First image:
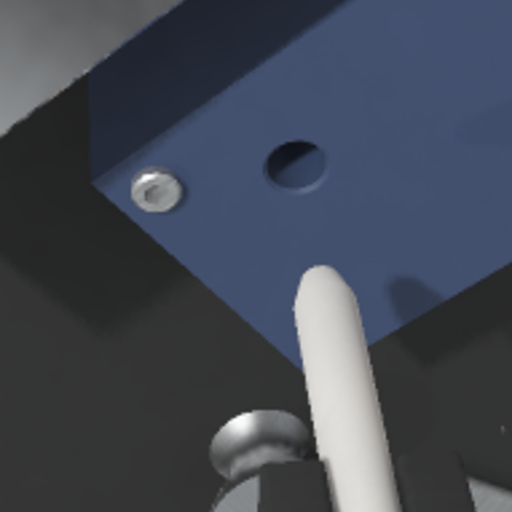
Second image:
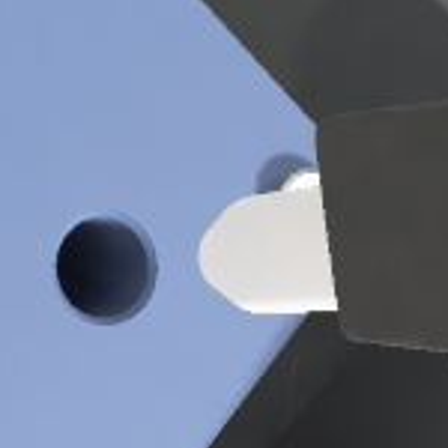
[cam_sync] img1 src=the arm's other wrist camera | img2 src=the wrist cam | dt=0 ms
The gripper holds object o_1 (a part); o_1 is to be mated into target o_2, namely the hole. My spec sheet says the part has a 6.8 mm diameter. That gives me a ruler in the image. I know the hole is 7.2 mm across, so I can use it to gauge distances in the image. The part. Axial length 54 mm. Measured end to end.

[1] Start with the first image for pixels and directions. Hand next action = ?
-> It's lined up and straight, so guide it straight in.
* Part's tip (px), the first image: (320, 280)
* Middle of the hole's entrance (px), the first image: (297, 167)
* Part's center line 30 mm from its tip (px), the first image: (360, 491)
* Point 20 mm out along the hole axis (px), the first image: (319, 278)
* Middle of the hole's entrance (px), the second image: (105, 267)
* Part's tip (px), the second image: (230, 257)
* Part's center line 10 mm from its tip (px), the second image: (310, 249)
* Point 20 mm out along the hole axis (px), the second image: (227, 254)
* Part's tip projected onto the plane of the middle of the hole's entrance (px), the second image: (104, 269)
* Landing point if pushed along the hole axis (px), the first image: (297, 166)

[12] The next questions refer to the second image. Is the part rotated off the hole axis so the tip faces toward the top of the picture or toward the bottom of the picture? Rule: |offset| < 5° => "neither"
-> neither
